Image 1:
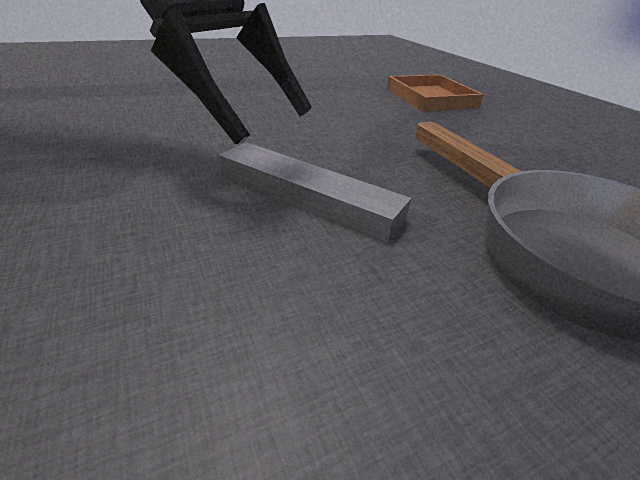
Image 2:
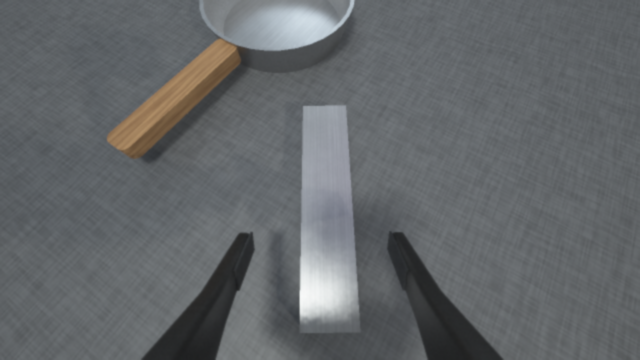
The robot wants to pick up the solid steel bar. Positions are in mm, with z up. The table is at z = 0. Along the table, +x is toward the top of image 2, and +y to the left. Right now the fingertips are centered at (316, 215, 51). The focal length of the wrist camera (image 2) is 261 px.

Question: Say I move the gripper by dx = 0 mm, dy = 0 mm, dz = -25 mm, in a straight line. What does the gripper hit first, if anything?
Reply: Nothing

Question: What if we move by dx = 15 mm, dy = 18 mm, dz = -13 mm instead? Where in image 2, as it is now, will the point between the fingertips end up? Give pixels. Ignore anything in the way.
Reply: (291, 219)

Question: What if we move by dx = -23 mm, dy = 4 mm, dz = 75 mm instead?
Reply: (303, 280)
